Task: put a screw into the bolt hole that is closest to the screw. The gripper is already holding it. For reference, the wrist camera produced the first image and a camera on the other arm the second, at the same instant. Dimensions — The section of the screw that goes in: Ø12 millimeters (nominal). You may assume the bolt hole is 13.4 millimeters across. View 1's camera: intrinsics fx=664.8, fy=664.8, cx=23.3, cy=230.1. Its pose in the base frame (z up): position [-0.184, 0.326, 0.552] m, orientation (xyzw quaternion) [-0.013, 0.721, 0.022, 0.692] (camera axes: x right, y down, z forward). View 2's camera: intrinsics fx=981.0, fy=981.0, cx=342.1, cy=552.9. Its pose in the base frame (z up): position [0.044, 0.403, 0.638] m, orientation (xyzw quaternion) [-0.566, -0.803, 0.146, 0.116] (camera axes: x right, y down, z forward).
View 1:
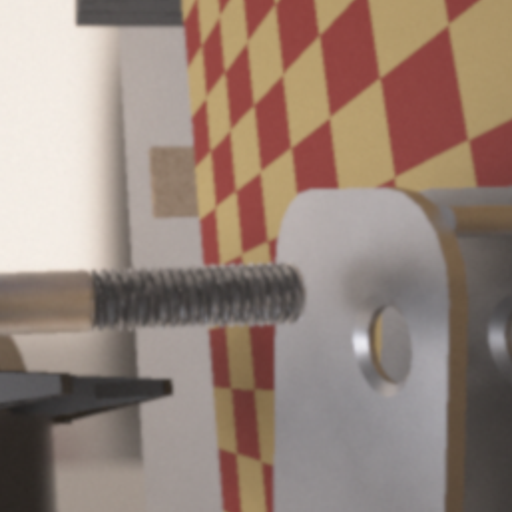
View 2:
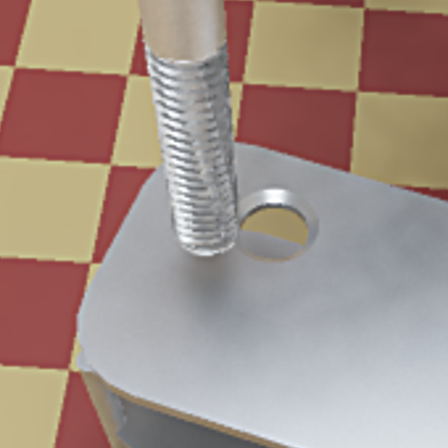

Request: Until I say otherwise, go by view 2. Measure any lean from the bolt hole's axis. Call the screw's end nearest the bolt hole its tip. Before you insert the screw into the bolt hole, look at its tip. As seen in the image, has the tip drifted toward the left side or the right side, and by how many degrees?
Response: The left side, 2 degrees
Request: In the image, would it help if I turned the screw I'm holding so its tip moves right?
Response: Yes
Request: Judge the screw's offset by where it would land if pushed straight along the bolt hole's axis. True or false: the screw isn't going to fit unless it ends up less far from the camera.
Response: False
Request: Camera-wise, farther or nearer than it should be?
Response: Nearer
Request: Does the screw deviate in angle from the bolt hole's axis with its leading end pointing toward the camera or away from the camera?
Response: toward
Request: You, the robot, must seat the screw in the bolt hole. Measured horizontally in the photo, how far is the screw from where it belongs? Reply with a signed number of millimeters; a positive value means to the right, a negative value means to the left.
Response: -12.3 mm
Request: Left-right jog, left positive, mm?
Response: -12.3 mm
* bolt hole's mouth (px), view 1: (380, 344)
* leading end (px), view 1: (292, 292)
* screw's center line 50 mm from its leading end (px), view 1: (32, 302)
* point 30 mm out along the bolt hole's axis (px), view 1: (209, 348)
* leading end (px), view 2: (207, 231)
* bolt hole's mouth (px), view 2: (273, 225)
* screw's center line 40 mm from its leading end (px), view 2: (184, 32)
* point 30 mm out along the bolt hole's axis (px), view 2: (265, 100)
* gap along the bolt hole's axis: 9.8 mm
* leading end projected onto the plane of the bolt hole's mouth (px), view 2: (212, 266)
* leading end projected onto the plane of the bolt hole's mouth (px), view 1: (342, 291)
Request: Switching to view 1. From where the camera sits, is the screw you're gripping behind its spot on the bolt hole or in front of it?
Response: Behind
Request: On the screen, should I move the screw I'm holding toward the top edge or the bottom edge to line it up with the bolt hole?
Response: bottom
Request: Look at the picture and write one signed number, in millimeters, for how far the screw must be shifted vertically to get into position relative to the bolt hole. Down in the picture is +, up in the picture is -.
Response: +9.6 mm
